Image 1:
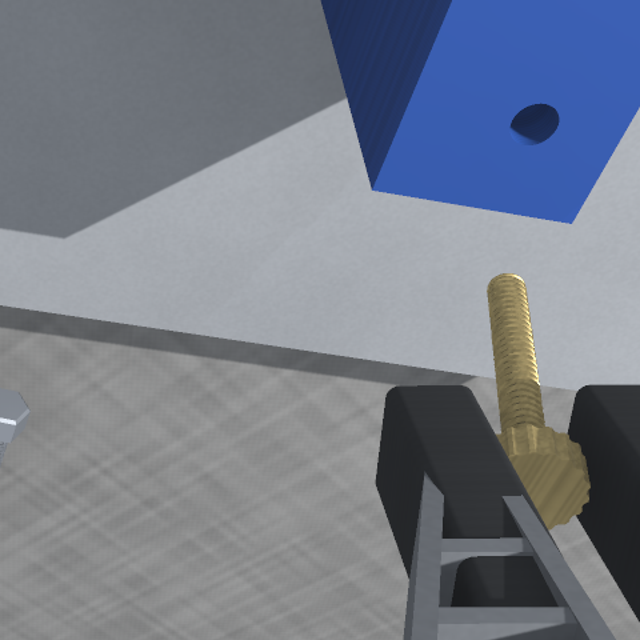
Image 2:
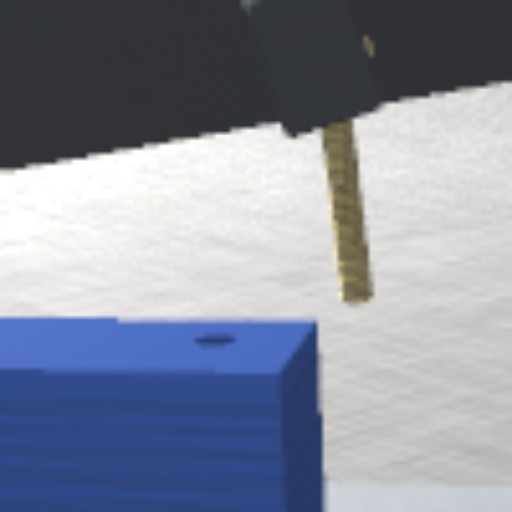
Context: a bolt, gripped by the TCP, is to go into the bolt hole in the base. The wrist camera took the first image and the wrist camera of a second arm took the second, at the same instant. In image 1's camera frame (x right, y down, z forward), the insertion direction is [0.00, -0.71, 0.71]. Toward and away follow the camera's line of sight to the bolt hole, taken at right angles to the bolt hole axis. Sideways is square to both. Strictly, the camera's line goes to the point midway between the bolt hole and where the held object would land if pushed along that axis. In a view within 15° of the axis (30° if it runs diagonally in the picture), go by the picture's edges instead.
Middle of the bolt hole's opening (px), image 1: (534, 124)
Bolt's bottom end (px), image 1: (506, 287)
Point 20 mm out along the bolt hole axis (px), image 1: (593, 249)
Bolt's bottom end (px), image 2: (357, 297)
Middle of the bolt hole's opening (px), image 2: (215, 340)
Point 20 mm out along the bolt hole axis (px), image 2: (206, 174)
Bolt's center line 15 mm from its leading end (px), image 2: (343, 179)
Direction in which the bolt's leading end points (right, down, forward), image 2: [0.10, 0.90, 0.42]
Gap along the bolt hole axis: 4.5 mm
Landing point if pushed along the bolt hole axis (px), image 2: (358, 334)
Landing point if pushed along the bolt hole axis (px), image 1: (496, 260)

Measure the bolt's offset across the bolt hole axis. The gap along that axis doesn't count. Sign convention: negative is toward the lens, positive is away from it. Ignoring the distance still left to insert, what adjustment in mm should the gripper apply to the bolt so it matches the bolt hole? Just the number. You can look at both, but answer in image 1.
-14.7

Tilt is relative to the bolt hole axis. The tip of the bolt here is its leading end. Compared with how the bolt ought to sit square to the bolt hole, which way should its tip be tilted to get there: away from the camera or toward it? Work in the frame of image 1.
Toward it

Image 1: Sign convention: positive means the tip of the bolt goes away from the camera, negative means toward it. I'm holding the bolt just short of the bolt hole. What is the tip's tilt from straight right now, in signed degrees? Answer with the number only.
9

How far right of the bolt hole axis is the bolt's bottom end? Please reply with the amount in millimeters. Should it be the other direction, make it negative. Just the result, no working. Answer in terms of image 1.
-8.4

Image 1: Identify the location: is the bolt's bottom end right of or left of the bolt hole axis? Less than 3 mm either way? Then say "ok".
Left

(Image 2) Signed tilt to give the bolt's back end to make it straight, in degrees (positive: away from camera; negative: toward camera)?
+10°

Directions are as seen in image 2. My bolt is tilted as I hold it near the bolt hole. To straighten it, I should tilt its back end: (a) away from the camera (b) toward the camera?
a
